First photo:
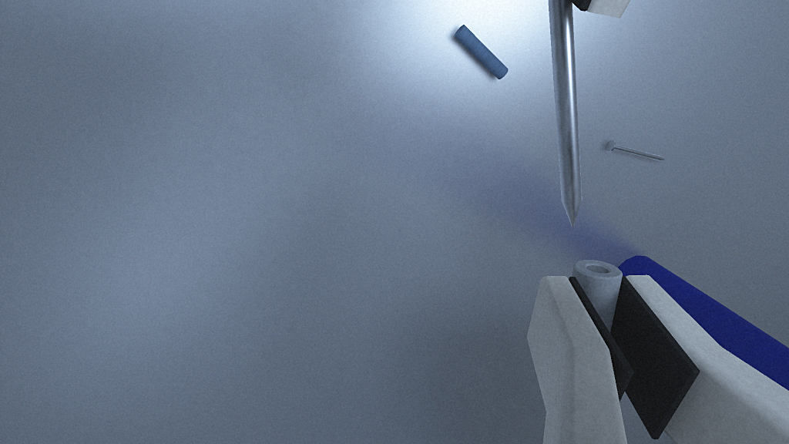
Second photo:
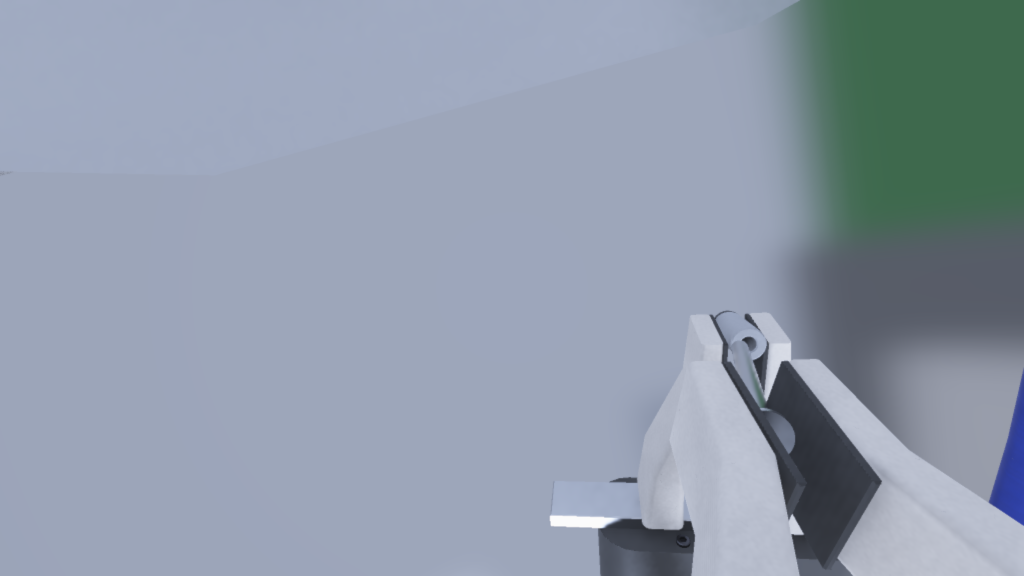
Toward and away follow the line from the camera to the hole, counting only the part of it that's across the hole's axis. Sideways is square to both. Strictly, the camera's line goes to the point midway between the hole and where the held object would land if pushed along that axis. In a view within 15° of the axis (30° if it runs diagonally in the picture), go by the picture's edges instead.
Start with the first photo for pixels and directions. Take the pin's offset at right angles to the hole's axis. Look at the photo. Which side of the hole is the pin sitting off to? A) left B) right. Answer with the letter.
A
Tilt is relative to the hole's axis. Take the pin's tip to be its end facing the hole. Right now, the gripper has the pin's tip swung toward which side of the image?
Right
